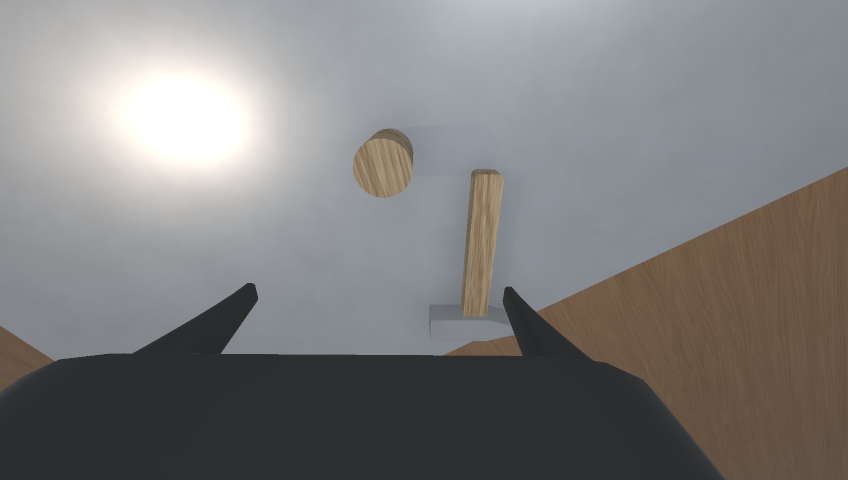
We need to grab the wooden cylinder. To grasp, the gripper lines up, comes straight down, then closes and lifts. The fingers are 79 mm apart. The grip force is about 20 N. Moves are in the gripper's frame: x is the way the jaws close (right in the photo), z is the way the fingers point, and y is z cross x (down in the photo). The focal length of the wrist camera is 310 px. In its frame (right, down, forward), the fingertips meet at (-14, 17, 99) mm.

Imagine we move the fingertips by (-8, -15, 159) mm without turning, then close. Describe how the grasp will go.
It's held firmly, and lifts cleanly.
